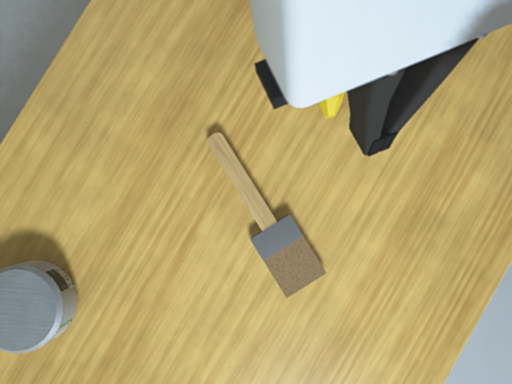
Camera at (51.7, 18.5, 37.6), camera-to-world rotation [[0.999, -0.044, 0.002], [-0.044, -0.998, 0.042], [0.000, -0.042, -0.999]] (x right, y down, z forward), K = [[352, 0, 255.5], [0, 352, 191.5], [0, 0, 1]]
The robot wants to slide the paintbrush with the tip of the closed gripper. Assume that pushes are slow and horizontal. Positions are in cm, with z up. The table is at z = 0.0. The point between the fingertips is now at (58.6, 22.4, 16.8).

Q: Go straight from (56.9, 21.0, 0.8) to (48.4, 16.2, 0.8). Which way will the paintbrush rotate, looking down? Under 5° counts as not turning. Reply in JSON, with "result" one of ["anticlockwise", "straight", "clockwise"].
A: {"result": "anticlockwise"}
